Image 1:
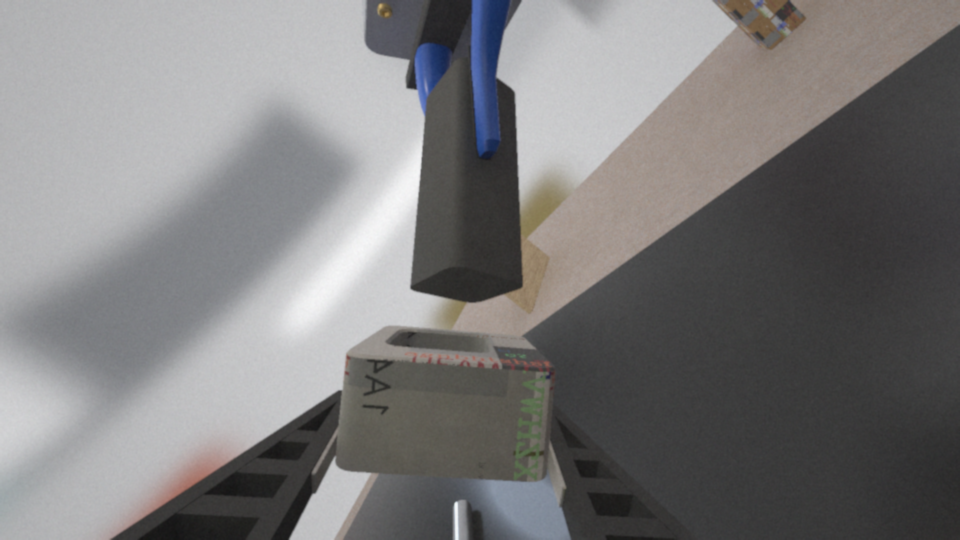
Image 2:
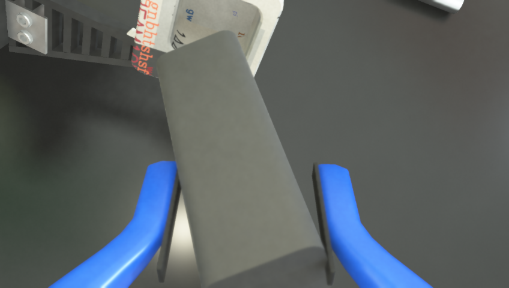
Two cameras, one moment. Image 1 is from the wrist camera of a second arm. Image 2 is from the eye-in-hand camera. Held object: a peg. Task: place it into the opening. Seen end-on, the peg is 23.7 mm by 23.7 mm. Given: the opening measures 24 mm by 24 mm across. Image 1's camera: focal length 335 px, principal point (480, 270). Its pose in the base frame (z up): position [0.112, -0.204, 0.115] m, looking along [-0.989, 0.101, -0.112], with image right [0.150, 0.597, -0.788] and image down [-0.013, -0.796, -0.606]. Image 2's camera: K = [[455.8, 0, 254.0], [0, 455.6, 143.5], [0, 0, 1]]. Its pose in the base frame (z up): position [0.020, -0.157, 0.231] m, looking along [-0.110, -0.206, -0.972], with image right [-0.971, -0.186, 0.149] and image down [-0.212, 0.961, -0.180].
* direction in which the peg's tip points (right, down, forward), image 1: [-0.01, 0.93, -0.36]
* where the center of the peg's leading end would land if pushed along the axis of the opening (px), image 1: (461, 339)
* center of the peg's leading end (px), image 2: (206, 73)
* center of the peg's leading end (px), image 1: (465, 287)
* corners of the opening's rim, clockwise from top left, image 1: (384, 344), (403, 328), (484, 334), (492, 353)
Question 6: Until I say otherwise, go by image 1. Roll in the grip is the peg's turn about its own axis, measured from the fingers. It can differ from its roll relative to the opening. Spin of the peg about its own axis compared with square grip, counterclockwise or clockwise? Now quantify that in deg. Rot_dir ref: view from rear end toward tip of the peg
17° counterclockwise
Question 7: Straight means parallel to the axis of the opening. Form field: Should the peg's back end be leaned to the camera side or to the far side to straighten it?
The back end should be leaned 20° to the camera side.
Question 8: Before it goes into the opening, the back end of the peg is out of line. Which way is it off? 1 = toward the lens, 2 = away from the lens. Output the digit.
2
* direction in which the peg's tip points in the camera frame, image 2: [-0.26, -0.73, 0.63]
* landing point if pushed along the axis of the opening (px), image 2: (213, 45)
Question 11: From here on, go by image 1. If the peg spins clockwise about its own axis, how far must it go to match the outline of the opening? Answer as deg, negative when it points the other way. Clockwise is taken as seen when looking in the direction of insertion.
+34
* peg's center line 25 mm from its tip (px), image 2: (226, 135)
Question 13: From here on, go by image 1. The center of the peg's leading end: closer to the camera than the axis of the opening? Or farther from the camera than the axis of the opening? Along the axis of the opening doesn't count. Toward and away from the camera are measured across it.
farther
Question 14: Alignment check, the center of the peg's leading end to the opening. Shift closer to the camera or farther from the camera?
closer
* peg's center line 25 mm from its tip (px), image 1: (467, 205)
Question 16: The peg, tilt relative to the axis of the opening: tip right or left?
right
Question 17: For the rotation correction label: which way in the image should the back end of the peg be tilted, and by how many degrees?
Right, 3°
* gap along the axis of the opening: 14 mm
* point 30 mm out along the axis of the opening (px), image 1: (452, 224)
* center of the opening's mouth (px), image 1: (441, 339)
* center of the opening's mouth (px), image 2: (213, 31)
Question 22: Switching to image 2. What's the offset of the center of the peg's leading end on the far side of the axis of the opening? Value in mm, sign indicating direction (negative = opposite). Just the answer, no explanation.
+5
